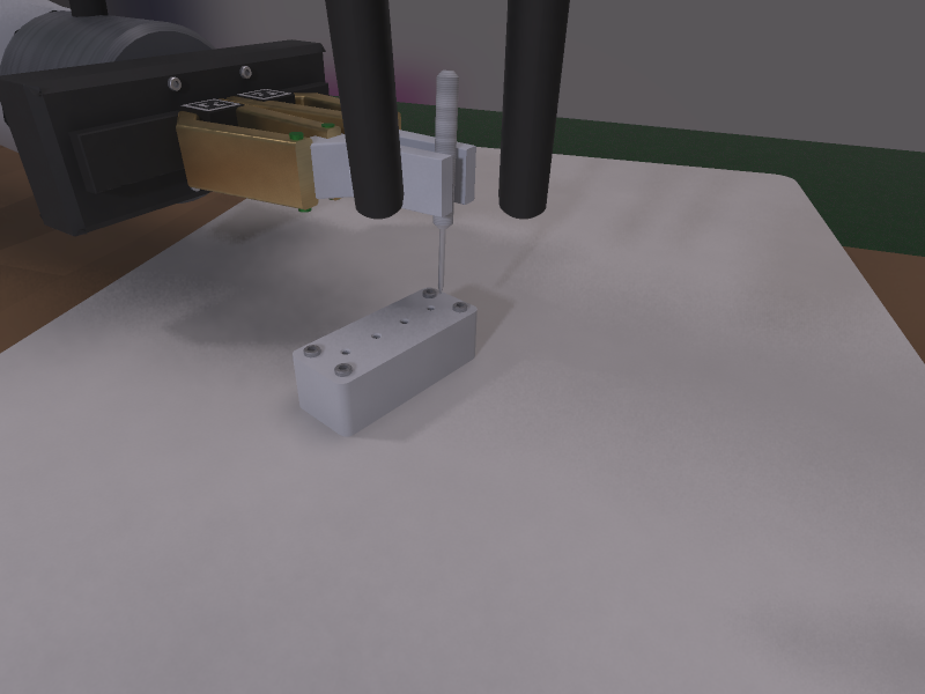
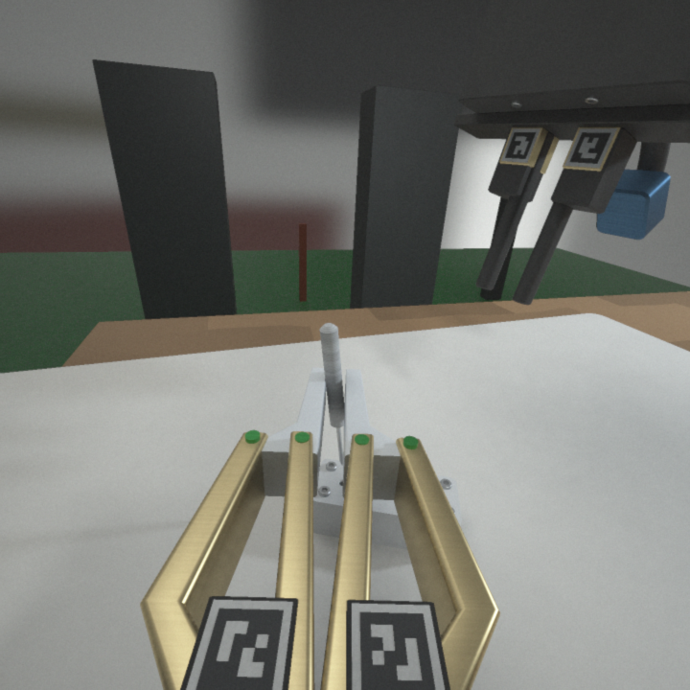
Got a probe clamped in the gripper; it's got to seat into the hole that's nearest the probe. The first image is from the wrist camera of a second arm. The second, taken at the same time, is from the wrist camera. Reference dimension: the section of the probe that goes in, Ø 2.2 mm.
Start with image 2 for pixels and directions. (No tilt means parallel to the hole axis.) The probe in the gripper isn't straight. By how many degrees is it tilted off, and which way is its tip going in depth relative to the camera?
3°, tip away from the camera
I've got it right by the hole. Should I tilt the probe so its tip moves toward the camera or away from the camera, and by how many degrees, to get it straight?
Tip toward the camera, 3°
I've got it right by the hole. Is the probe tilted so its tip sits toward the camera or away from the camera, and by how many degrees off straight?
Tip away from the camera, 3°
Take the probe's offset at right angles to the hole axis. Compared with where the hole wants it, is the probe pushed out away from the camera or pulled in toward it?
Pushed out
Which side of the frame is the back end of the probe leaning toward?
Left
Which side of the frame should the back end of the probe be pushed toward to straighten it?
Right
